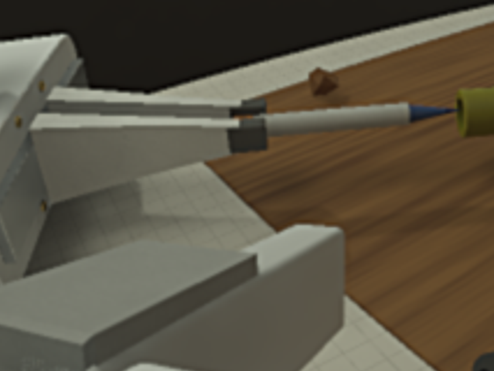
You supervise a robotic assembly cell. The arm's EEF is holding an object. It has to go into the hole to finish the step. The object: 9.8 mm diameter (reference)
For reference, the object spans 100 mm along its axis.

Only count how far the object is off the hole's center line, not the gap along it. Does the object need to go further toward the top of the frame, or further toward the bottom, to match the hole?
Further toward the bottom
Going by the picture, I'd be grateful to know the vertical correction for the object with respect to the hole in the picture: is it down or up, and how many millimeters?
Down, 2 mm
